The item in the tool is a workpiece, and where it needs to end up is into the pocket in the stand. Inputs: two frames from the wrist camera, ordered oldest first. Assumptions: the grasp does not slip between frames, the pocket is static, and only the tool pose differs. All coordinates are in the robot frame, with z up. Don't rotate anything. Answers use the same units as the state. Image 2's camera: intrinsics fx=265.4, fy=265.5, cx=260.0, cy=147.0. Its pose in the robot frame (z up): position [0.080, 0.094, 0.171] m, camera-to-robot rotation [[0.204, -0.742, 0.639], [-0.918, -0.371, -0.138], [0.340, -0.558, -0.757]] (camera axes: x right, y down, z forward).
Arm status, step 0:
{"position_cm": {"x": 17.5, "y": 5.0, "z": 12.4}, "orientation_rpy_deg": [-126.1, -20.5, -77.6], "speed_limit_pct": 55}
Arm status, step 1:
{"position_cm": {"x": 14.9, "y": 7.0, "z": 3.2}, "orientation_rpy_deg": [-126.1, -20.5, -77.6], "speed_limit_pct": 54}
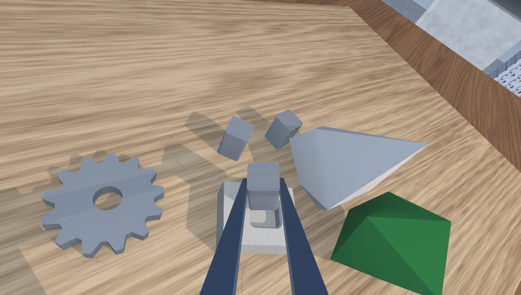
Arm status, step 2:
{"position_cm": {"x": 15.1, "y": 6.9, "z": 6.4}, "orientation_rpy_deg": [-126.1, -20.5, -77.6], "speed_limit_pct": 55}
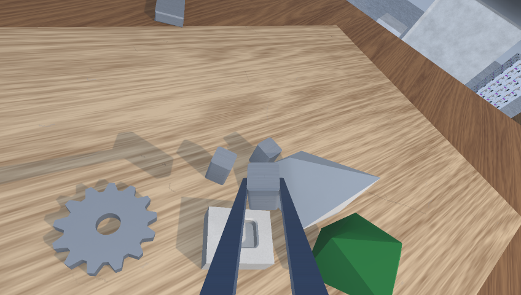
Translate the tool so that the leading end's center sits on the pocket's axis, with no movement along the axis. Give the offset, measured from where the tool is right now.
{"x": -0.7, "y": -0.2, "z": 0.0}
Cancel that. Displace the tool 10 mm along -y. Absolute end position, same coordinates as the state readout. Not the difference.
{"x": 15.1, "y": 5.9, "z": 6.4}
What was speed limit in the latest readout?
55%
